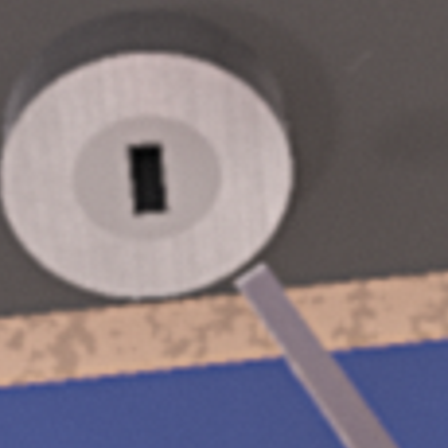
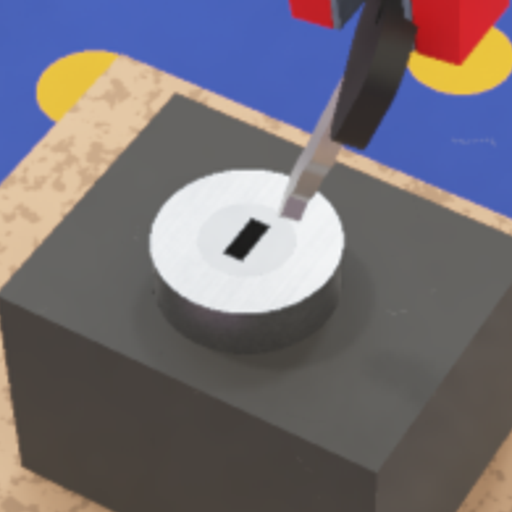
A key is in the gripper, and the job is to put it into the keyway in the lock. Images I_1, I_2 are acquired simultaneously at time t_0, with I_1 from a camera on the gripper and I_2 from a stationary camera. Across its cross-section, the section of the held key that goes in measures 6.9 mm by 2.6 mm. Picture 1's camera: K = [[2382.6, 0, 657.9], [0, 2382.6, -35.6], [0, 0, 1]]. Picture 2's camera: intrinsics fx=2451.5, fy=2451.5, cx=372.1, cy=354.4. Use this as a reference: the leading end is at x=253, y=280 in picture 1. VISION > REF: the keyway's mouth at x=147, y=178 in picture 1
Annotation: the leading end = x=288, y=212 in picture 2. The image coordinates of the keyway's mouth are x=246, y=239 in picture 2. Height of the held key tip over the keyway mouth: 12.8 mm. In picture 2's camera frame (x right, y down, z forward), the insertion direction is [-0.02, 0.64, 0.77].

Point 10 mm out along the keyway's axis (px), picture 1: x=148, y=240
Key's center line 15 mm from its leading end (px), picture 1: x=329, y=387
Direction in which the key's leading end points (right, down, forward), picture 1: [-0.52, -0.48, 0.71]
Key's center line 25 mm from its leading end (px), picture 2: x=340, y=116
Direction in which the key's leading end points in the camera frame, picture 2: [-0.27, 0.39, 0.88]
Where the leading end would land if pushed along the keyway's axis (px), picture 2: x=289, y=280
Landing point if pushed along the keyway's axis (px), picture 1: x=246, y=200
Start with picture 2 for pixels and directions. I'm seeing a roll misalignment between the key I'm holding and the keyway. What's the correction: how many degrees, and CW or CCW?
20° CW
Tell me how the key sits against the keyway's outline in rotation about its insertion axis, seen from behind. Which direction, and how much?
Counterclockwise, 20 degrees
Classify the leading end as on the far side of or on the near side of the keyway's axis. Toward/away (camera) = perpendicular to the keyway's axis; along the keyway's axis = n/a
Near side
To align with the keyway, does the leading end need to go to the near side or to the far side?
Far side
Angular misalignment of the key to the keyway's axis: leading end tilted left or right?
Left
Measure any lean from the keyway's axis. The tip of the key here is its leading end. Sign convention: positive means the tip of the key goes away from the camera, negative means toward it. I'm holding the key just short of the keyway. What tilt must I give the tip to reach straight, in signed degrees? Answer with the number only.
-16
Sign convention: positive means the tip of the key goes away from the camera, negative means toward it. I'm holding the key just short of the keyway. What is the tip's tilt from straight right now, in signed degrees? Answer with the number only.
16
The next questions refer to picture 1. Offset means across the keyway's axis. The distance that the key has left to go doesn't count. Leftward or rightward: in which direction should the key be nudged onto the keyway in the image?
Leftward
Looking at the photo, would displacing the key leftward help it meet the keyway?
Yes
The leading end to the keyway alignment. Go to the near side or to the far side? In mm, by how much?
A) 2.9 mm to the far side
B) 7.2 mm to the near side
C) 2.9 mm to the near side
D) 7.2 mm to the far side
C
